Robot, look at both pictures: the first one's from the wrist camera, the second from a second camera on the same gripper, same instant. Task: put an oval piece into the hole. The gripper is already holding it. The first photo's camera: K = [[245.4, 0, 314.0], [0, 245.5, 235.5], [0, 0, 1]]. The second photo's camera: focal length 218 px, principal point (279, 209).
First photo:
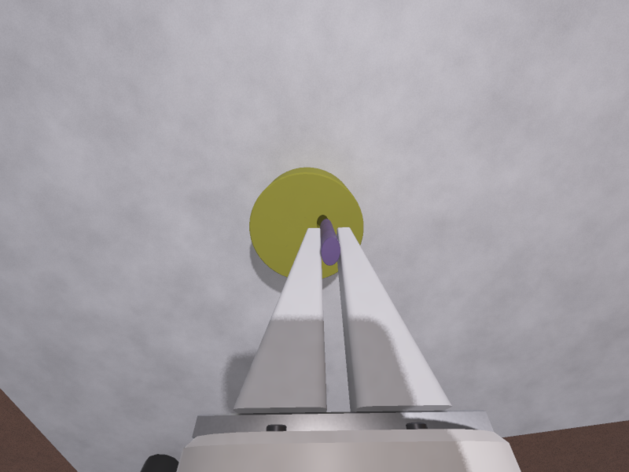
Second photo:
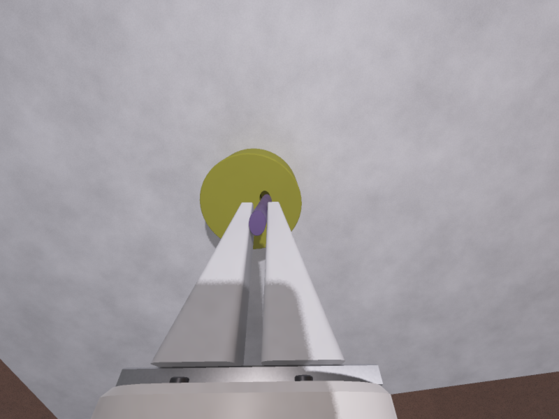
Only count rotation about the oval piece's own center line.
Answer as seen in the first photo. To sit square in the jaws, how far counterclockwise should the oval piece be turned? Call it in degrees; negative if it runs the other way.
5.8
